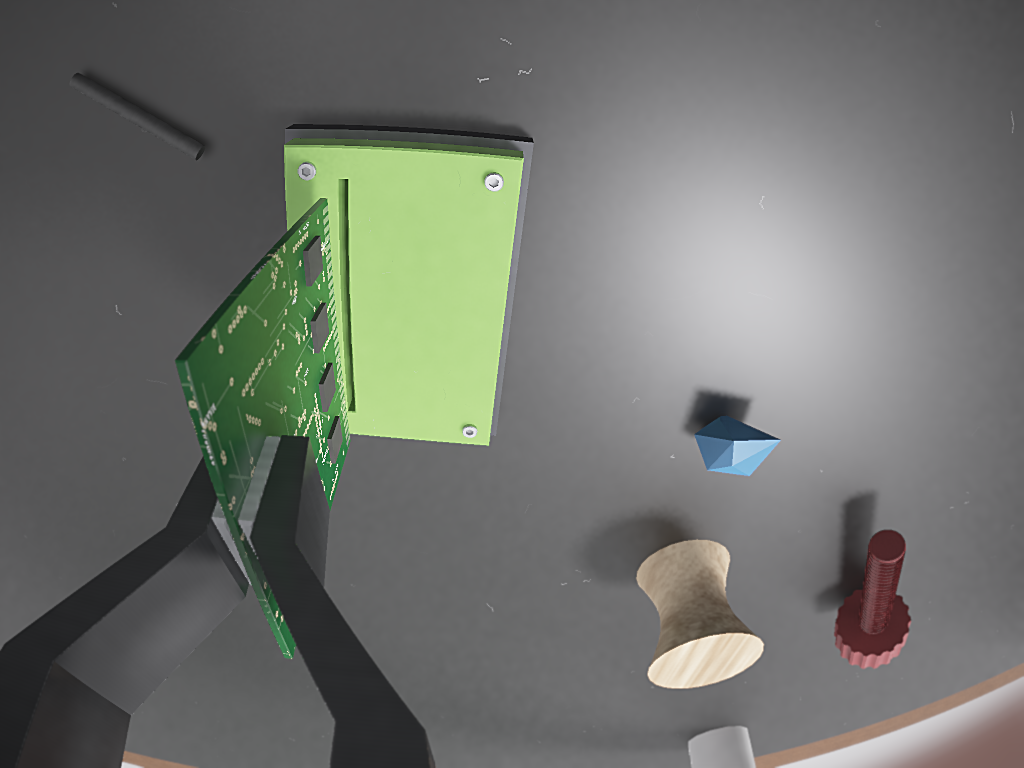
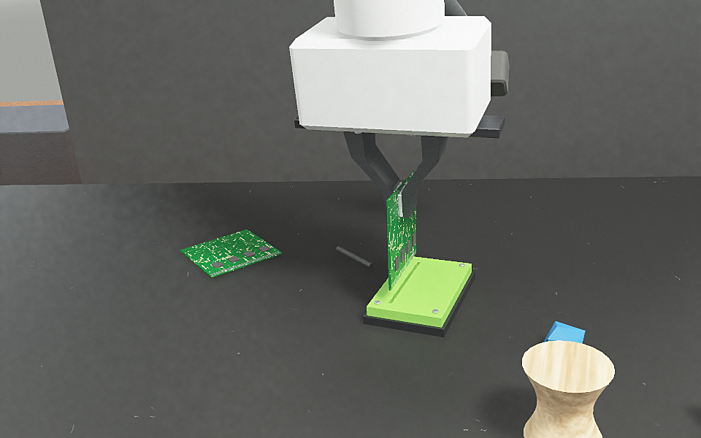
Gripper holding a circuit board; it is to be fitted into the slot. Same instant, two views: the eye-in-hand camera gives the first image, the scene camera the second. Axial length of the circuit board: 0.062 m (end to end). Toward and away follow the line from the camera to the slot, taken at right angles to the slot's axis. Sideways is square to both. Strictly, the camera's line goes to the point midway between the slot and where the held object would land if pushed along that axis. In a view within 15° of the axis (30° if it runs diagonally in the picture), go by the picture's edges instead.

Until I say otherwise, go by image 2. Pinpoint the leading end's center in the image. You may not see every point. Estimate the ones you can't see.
(403, 270)

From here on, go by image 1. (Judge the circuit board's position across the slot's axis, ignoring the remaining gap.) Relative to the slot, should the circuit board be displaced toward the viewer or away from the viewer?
Toward the viewer

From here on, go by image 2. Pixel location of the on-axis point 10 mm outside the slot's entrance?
(404, 268)

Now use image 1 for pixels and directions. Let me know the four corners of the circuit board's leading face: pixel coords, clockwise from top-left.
(320, 202), (328, 202), (350, 437), (344, 436)

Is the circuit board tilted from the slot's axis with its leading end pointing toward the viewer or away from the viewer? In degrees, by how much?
away, 2.2°

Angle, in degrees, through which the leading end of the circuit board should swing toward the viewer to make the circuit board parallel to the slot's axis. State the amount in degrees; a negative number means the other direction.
2.2

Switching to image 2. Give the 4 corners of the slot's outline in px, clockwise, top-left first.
(417, 261), (420, 262), (391, 302), (388, 302)

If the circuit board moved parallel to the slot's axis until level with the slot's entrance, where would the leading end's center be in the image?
(403, 282)

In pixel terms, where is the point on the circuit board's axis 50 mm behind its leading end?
(402, 202)

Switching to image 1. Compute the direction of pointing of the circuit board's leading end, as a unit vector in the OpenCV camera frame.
[-0.03, -0.56, 0.83]

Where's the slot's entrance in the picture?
(345, 308)

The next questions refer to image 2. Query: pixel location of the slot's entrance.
(405, 281)

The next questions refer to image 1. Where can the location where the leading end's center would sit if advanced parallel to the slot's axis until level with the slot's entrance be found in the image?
(343, 313)

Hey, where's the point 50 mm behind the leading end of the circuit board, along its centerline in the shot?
(265, 489)

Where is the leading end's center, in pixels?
(334, 332)

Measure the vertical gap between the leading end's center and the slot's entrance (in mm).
8.8 mm
